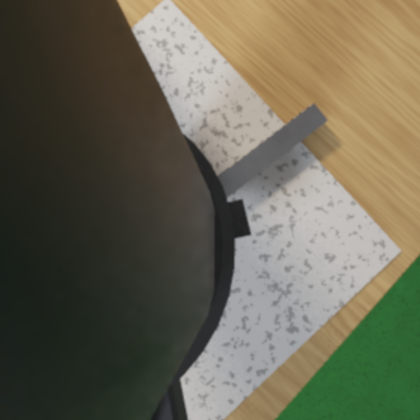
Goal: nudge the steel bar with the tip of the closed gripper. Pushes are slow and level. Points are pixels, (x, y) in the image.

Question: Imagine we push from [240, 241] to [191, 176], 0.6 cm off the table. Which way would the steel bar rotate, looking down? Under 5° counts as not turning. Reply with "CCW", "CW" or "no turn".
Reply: CW
